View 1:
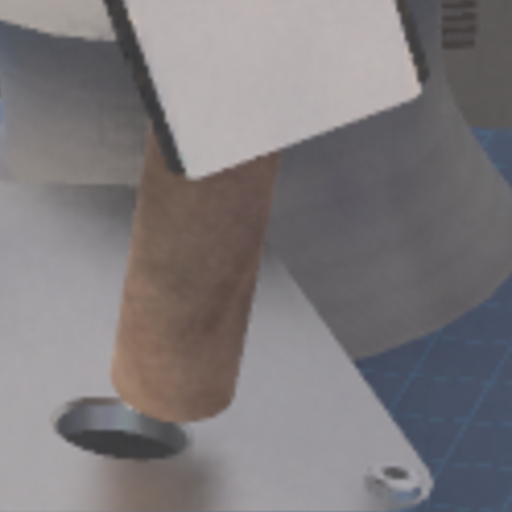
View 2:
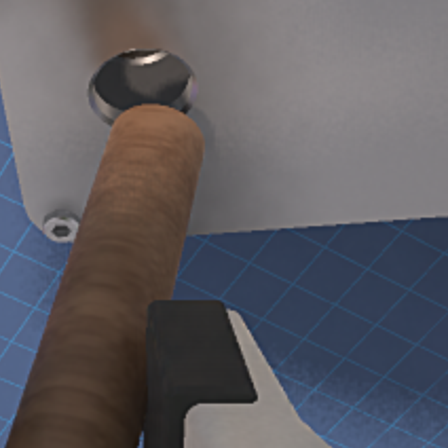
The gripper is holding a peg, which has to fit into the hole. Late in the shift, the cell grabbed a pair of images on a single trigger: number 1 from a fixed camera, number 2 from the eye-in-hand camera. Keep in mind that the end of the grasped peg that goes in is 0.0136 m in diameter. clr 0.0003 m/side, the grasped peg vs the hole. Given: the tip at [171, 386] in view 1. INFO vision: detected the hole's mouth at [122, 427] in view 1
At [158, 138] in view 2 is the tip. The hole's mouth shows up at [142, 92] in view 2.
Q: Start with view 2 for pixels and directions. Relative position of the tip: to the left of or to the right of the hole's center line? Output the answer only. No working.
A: Right

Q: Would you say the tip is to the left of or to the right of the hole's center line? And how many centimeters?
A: Right, 0.2 cm

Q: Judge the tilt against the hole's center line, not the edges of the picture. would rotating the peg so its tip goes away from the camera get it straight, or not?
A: no

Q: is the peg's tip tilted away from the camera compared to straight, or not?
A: yes

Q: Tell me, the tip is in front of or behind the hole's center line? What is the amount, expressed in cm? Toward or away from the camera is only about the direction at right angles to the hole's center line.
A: Behind, 0.6 cm

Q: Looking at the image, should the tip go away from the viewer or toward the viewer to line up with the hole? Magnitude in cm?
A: Toward, 0.6 cm

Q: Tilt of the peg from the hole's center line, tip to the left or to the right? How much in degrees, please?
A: Right, 14.5 degrees

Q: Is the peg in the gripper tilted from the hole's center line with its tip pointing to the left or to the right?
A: Right
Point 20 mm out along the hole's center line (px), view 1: [143, 252]
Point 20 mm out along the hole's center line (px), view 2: [152, 192]
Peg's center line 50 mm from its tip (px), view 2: [73, 441]
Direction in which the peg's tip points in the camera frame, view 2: [0.25, -0.67, 0.70]
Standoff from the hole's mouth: 0.4 cm
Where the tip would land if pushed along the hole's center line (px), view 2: [156, 119]
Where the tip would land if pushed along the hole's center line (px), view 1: [167, 421]

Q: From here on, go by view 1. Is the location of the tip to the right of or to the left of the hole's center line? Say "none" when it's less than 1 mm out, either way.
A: Right
